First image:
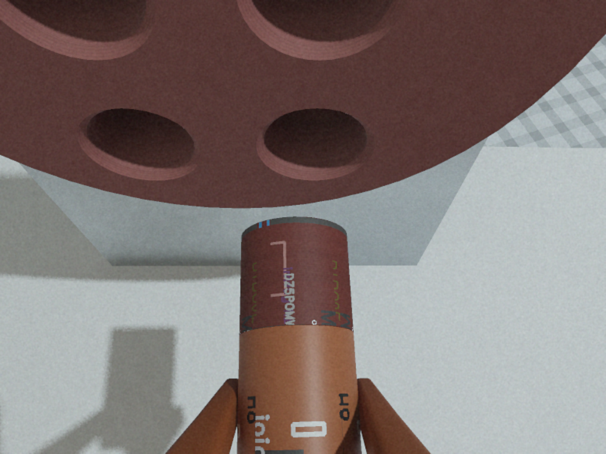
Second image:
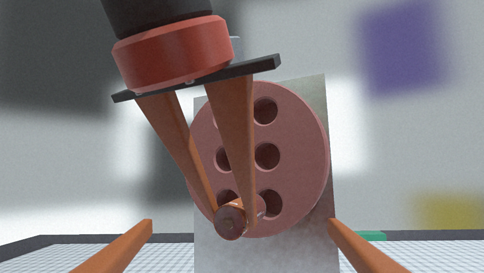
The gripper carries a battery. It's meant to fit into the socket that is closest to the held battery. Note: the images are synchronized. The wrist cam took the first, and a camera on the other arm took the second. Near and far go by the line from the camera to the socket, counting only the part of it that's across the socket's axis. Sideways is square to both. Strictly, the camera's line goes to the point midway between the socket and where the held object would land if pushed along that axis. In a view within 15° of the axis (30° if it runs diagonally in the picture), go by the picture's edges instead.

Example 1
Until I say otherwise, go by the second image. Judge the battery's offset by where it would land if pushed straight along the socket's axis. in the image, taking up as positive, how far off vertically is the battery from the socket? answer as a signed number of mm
+1.9 mm
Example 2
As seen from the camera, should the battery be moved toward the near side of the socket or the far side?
near
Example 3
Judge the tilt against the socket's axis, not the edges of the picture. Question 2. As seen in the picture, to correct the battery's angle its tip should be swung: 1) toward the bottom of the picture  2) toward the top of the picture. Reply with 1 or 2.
1
